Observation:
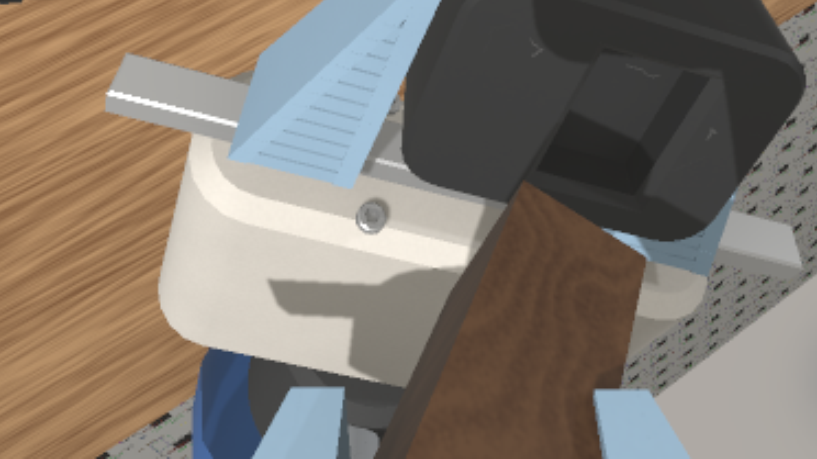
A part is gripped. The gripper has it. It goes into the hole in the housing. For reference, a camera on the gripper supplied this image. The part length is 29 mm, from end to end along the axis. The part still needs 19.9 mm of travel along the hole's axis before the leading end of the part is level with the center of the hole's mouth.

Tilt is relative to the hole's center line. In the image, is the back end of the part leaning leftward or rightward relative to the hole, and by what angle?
Leftward, 21°
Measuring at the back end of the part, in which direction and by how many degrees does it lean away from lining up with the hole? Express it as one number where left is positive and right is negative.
+21°
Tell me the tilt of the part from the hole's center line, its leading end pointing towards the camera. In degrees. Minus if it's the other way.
-9
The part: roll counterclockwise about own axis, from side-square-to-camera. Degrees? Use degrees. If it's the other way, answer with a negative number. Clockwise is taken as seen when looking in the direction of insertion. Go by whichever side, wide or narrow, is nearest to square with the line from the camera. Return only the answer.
-12
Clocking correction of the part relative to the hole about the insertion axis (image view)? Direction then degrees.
CCW 2 deg
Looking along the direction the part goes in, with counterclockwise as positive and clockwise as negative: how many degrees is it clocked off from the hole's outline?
-2°
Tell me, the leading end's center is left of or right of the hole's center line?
left
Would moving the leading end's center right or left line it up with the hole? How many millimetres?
11.7 mm right
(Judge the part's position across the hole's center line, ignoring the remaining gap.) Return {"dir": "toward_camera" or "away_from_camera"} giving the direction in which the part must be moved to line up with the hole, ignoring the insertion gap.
{"dir": "away_from_camera"}
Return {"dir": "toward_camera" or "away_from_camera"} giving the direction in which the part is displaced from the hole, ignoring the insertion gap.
{"dir": "toward_camera"}
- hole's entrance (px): (622, 133)
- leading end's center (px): (542, 271)
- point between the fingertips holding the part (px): (467, 438)
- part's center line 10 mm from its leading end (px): (511, 359)
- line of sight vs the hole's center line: 46°
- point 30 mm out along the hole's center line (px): (691, 379)
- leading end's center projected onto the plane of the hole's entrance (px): (523, 128)
